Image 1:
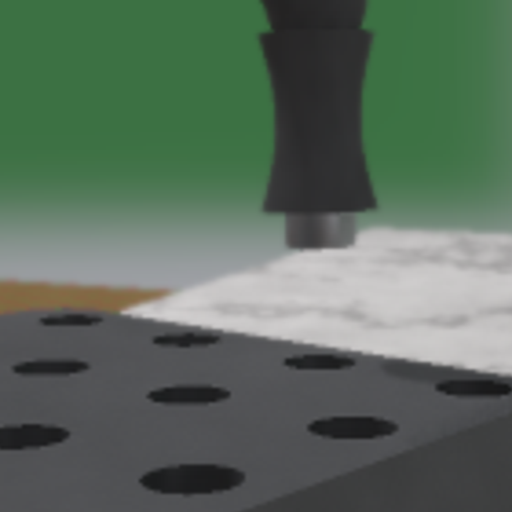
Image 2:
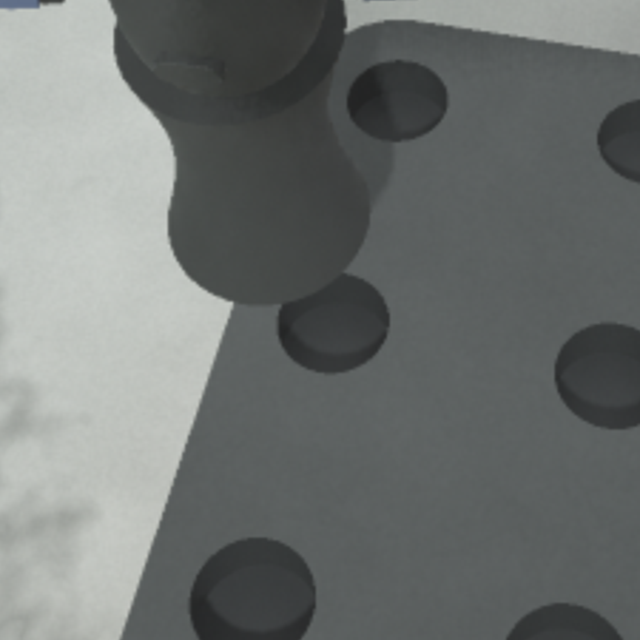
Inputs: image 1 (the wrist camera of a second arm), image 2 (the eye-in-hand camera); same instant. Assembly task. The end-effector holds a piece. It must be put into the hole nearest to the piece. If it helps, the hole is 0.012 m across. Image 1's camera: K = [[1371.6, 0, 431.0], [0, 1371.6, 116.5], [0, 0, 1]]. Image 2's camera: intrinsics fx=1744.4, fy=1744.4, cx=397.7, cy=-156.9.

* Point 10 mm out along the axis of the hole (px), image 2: (326, 270)
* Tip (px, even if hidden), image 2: (275, 245)
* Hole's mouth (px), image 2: (333, 322)
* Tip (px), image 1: (321, 246)
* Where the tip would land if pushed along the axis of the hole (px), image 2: (291, 341)
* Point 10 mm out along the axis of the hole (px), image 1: (320, 300)
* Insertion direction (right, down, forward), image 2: [0.04, 0.72, 0.70]
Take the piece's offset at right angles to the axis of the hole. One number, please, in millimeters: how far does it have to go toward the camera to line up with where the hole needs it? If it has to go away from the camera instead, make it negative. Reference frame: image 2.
-1 mm
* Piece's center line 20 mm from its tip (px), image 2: (251, 130)
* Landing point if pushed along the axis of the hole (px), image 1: (319, 356)
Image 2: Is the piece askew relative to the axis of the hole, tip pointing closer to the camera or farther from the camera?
Farther
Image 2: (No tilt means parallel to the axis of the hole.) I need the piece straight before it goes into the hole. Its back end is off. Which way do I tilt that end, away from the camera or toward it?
Away from the camera.
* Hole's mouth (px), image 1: (319, 362)
